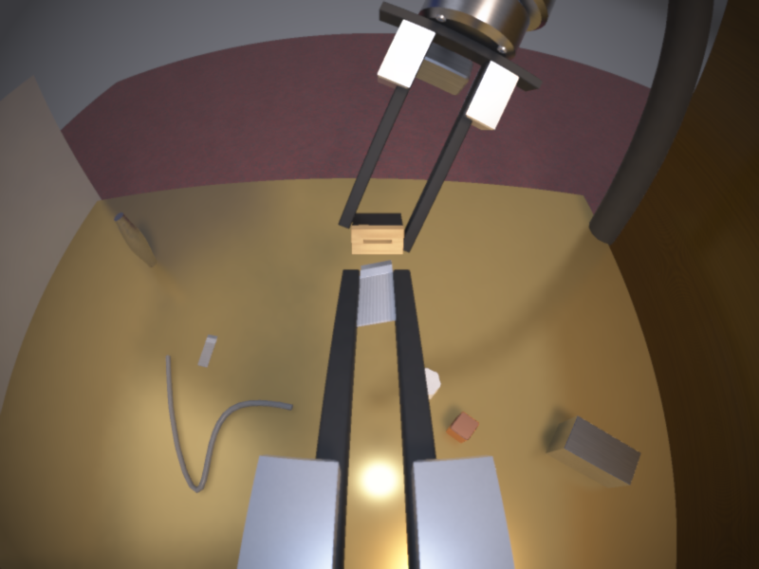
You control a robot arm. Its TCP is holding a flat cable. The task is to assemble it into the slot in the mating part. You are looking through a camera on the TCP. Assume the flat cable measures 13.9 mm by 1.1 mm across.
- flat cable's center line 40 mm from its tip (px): (376, 322)
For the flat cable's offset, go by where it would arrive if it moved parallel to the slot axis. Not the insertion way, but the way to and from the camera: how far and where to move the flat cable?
4.1 mm farther from the camera
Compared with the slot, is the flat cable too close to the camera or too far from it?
Too close
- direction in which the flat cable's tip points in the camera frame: [-0.01, -0.56, 0.83]
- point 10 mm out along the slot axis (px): (377, 250)
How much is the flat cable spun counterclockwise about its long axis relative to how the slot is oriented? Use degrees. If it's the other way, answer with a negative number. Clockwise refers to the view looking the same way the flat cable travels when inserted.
13
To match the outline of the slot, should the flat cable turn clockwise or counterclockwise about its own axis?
clockwise
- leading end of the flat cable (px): (376, 263)
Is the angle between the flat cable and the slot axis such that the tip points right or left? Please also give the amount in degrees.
0°
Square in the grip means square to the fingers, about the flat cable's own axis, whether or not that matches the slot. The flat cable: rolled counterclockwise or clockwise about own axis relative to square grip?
counterclockwise
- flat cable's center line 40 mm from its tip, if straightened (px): (376, 322)
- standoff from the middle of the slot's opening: 30.0 mm
